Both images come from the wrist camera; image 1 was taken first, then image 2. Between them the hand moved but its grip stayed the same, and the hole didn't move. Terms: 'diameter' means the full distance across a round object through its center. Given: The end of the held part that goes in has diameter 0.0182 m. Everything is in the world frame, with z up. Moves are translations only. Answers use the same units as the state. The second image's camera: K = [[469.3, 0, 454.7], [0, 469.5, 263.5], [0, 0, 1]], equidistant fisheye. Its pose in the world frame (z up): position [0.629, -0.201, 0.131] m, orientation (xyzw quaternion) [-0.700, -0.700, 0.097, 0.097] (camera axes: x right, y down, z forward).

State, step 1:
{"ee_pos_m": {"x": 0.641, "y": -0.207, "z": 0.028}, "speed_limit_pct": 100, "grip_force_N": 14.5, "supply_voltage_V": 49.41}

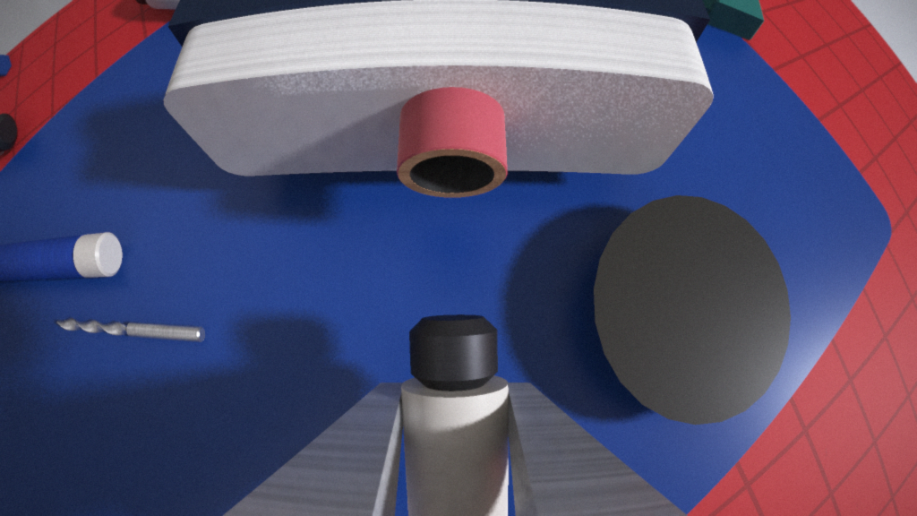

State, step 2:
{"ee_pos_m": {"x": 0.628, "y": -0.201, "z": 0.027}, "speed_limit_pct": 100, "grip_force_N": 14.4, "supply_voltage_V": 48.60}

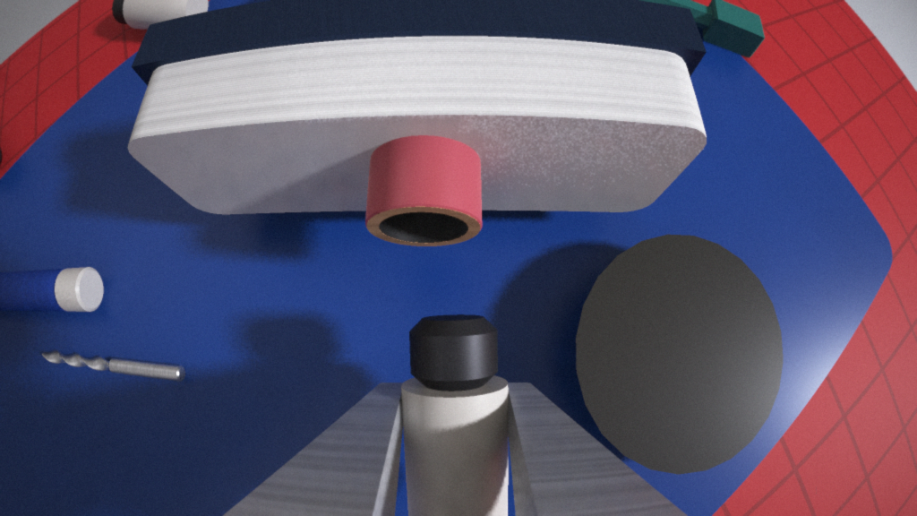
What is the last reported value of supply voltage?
48.60 V

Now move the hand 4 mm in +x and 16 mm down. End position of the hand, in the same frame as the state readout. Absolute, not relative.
{"x": 0.632, "y": -0.201, "z": 0.011}
